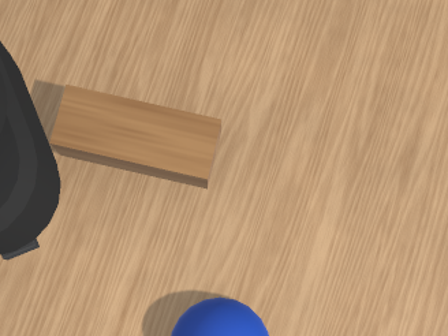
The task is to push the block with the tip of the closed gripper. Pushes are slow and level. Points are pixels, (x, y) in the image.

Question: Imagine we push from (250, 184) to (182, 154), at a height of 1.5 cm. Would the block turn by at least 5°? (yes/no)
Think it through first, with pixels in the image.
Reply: In the image, it goes mostly left.
The center of mass is at (138, 138). Projected to the push's height, it's at (137, 134).
The push's line passes through the center of mass.
Pushing left, through the center of mass, slides it with almost no turn.
Answer: no
